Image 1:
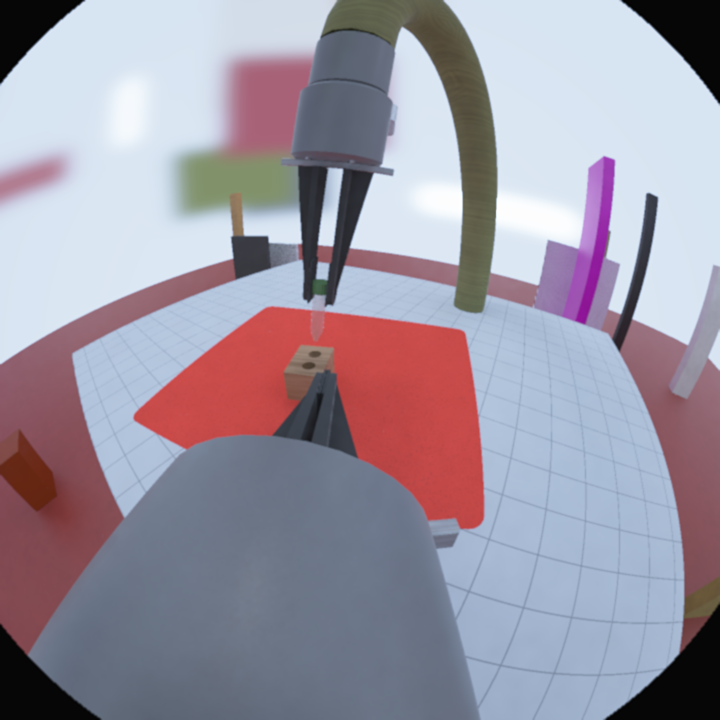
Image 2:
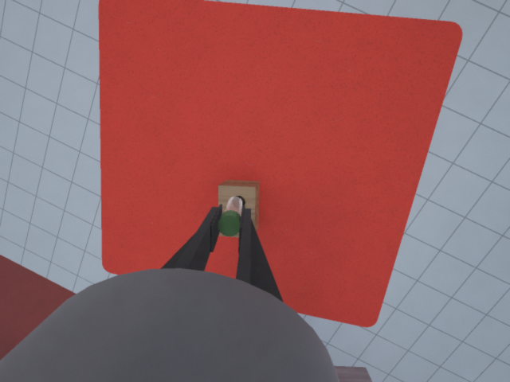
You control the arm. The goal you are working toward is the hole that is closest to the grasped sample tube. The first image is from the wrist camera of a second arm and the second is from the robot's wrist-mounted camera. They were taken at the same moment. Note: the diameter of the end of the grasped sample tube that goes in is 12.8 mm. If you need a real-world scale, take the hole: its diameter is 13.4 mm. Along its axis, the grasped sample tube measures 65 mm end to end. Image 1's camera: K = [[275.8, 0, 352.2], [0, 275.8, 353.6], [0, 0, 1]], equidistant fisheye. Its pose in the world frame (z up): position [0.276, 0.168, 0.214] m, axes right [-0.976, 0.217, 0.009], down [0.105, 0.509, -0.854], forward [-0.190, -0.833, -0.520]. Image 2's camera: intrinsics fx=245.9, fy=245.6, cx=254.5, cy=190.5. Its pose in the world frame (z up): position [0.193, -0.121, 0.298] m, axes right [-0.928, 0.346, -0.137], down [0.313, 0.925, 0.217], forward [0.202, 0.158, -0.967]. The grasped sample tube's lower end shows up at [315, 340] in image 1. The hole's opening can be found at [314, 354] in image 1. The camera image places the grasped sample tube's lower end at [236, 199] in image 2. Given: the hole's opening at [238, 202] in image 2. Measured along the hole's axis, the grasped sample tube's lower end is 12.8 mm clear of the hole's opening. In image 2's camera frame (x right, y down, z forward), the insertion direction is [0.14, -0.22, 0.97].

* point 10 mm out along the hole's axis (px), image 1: [314, 345]
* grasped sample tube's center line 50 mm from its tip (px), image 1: [319, 296]
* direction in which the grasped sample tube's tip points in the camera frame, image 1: [-0.14, 0.82, 0.56]
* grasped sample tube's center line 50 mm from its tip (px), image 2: [231, 218]
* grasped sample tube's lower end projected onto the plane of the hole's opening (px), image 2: [238, 196]
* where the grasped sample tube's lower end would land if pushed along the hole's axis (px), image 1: [316, 351]
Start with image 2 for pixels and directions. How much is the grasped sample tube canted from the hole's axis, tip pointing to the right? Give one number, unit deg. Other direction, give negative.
-8
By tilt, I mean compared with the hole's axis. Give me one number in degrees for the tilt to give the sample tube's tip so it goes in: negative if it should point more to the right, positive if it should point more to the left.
-8°
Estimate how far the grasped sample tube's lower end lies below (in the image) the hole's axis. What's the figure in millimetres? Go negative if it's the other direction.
-5.8
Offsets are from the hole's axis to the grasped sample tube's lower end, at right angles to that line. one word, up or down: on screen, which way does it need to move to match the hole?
down
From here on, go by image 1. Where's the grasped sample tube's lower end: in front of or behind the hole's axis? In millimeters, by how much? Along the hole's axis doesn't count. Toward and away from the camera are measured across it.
behind, 5.5 mm
